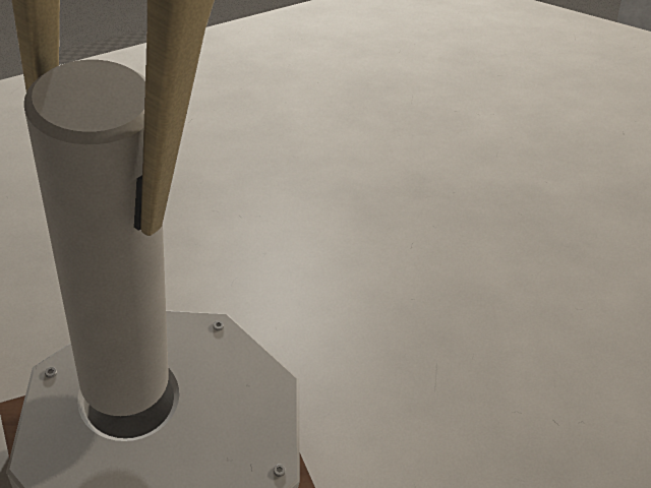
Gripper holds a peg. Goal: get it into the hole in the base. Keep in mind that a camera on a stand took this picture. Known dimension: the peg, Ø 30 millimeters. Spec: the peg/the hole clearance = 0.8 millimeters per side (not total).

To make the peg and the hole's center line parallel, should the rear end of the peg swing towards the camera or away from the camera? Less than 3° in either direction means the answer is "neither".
neither
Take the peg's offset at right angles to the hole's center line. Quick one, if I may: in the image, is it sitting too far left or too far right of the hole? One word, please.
left
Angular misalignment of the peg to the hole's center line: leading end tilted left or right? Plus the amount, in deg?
0°
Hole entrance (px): (129, 395)
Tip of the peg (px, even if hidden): (124, 380)
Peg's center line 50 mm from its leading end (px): (114, 293)
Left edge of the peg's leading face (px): (86, 385)
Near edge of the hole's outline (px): (133, 435)
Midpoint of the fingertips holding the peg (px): (97, 194)
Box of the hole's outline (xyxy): [83, 358, 173, 435]
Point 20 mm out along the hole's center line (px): (125, 365)
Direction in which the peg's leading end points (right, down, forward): [-0.13, 0.65, 0.75]
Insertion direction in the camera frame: [-0.13, 0.65, 0.75]
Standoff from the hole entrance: 12 mm
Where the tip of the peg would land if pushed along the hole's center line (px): (126, 397)
